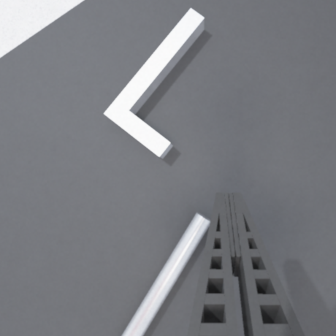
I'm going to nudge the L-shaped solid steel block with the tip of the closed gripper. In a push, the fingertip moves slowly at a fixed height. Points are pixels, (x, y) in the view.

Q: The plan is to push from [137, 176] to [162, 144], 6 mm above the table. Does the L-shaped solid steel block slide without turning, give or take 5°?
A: No
